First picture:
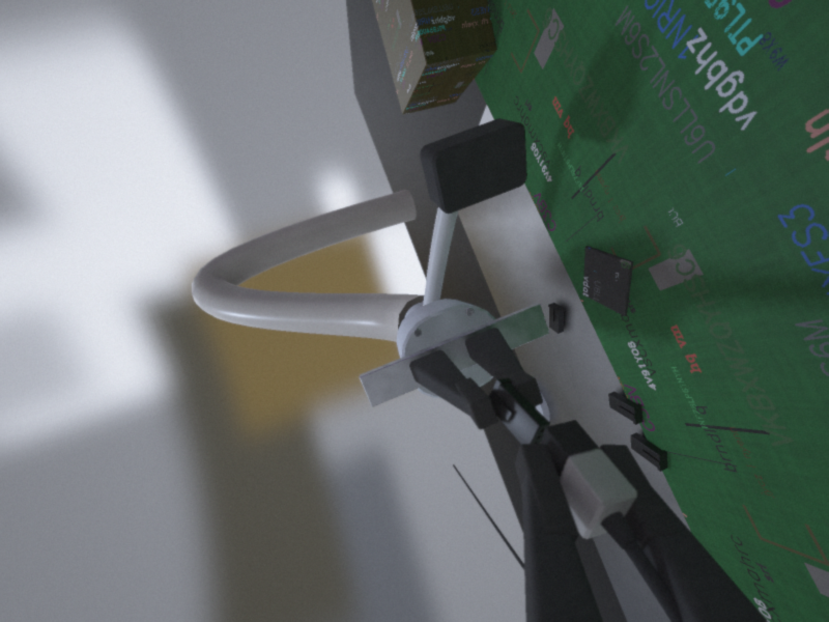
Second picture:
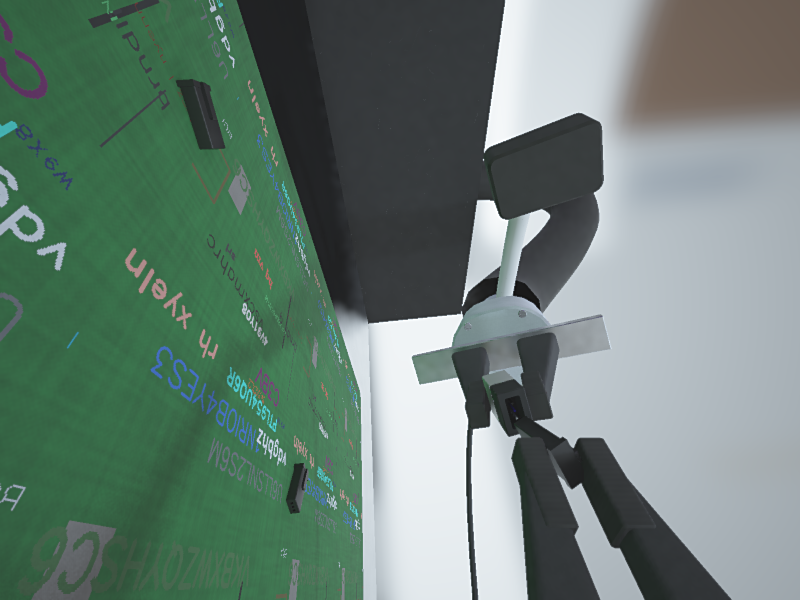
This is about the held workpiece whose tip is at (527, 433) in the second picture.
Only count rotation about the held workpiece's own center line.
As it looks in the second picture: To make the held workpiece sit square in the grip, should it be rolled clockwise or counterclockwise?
clockwise
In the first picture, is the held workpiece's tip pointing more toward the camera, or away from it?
toward
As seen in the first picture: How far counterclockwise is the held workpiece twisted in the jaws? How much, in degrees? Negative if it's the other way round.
-30
